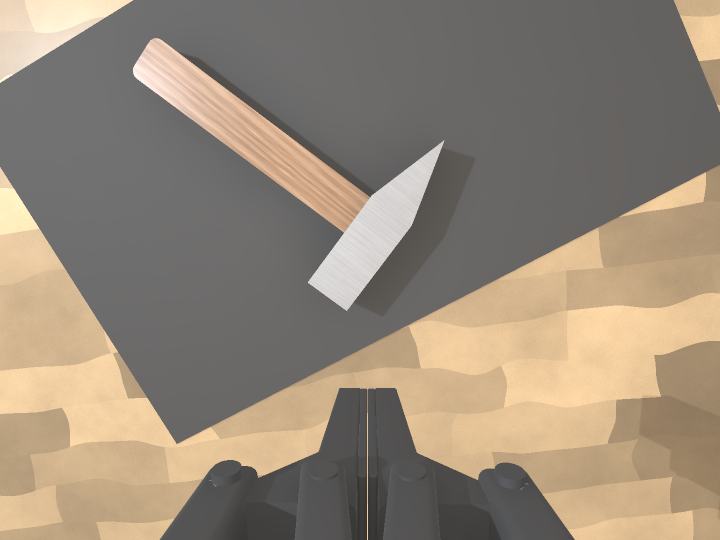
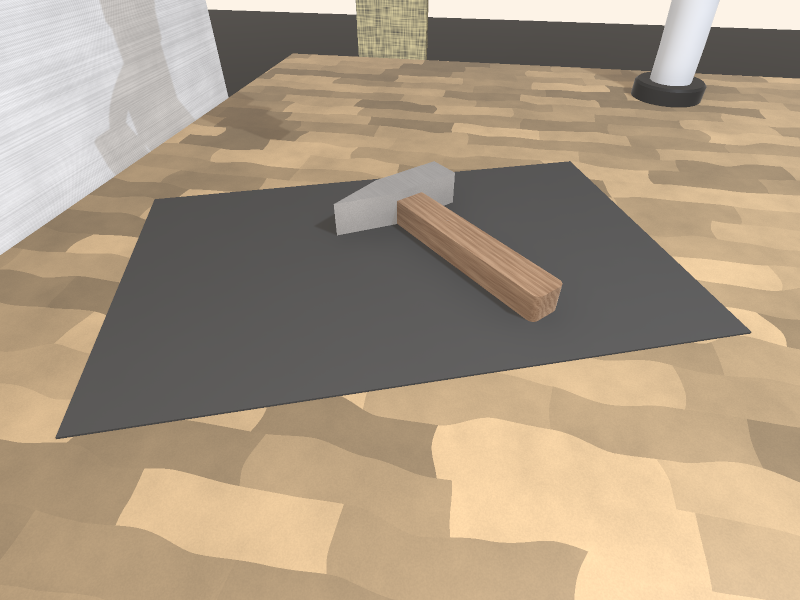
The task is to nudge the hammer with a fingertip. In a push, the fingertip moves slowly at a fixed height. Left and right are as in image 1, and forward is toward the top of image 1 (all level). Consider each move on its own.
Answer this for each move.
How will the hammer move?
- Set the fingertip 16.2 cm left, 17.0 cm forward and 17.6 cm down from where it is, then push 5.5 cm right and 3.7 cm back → It slides along with almost no turn.
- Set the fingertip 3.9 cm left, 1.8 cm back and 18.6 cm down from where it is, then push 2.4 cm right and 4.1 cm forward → It slides along with almost no turn.
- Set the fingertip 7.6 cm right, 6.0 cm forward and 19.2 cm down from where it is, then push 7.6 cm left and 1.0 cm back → It slides, and turns counterclockwise by about 30° (seen from above).
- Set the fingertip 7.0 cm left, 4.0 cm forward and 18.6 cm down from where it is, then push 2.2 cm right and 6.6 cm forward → It slides, and turns clockwise by about 30° (seen from above).
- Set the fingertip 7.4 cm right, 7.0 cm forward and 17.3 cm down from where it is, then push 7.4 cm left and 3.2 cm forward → It slides, and turns counterclockwise by about 40° (seen from above).
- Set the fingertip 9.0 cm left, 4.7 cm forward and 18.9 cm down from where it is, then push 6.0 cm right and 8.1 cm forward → It slides, and turns clockwise by about 45° (seen from above).
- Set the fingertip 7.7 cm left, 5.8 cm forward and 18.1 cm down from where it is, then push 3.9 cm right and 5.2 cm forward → It slides, and turns clockwise by about 35° (seen from above).
